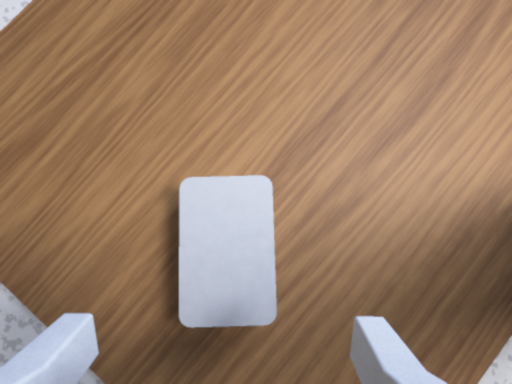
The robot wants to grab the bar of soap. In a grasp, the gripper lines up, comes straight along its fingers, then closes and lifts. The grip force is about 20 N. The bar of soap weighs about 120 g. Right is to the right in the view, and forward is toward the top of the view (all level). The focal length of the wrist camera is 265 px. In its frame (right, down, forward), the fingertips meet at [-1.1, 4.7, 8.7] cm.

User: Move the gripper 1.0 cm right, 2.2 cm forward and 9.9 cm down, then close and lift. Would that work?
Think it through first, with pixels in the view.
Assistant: Open fingertips: [195, 242] and [313, 244]
Their height above the table: 0.7 cm
Way in: a finger hits the bar of soap at [179, 270].
Answer: No.
